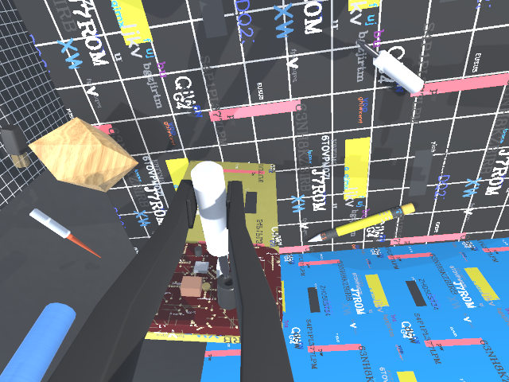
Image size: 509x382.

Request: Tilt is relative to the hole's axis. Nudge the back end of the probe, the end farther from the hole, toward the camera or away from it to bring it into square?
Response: Away from it
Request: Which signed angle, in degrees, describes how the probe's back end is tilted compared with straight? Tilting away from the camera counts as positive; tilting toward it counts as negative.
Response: -2°
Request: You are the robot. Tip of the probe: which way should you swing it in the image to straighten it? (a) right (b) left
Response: b
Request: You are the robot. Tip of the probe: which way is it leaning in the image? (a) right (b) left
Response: a
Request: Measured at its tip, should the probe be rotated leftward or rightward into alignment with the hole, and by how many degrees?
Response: Leftward, 6°
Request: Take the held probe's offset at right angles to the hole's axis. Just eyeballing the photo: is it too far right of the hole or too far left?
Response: It's too far left.
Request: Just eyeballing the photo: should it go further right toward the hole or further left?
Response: It should go further right.
